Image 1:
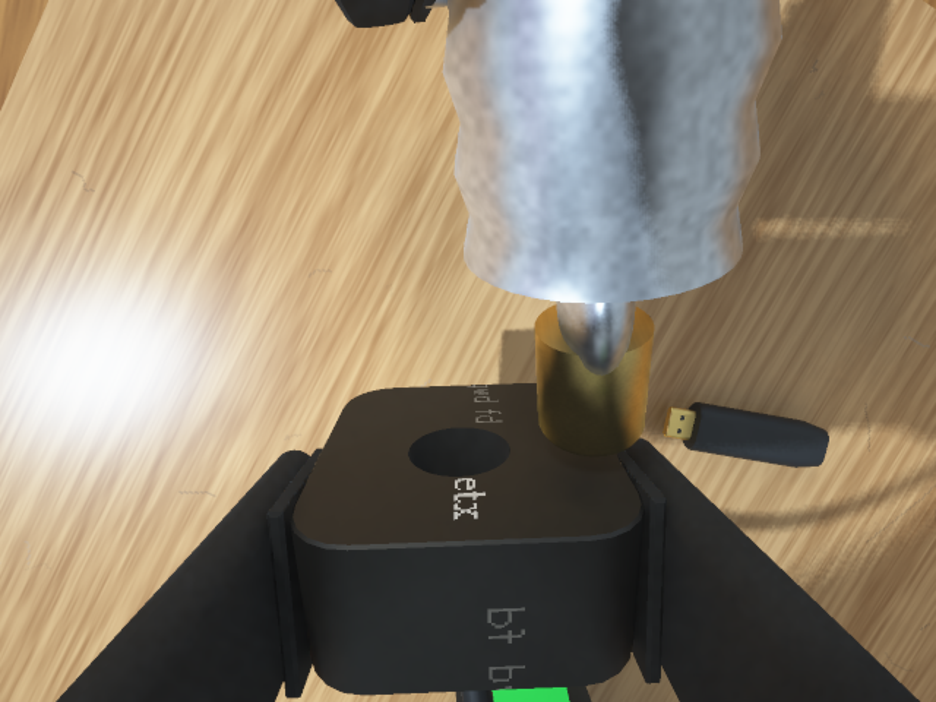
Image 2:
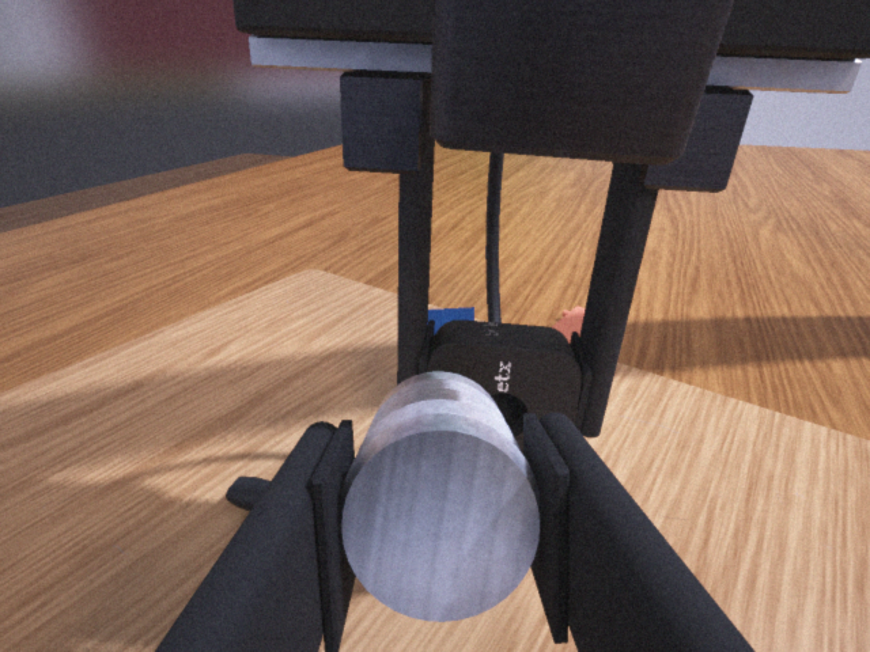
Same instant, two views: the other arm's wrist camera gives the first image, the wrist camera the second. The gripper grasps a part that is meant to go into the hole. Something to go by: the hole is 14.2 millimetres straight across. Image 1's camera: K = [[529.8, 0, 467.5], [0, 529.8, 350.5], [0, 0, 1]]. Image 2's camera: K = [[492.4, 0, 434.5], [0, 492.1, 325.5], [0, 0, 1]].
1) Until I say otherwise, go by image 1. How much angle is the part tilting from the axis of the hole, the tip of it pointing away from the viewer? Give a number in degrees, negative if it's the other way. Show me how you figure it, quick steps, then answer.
If it were straight, the part would be seen about 65° from end-on
It's seen about 50° from end-on
Its back end leans 65 - 50 = 15° toward the viewer, so its tip points away from the viewer
Answer: 15
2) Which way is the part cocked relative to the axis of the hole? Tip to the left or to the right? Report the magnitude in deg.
right, 3 degrees
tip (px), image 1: (590, 422)
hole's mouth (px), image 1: (459, 449)
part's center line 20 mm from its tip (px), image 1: (594, 283)
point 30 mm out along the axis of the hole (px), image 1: (450, 230)
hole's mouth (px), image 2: (502, 416)
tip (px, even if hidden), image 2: (437, 409)
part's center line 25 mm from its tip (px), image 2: (438, 437)
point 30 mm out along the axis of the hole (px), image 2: (507, 485)
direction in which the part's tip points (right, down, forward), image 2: [0.00, -0.07, 1.00]
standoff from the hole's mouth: 5.1 mm
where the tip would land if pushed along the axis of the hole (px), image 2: (439, 400)
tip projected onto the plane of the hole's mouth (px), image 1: (588, 456)
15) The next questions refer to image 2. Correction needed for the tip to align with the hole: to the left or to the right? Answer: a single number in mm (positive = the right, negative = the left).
17.3
